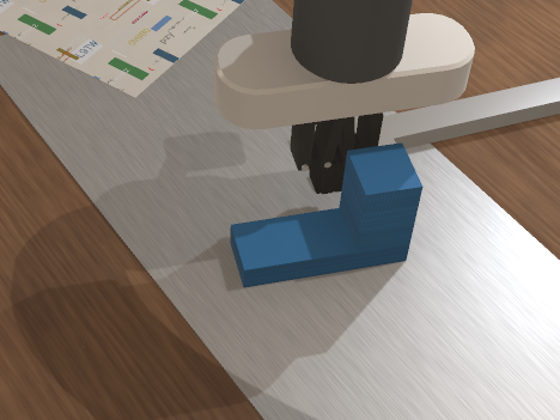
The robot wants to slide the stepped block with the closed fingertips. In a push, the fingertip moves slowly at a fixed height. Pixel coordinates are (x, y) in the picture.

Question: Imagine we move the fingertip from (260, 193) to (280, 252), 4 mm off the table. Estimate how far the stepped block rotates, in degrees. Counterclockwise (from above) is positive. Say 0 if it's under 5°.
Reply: 28
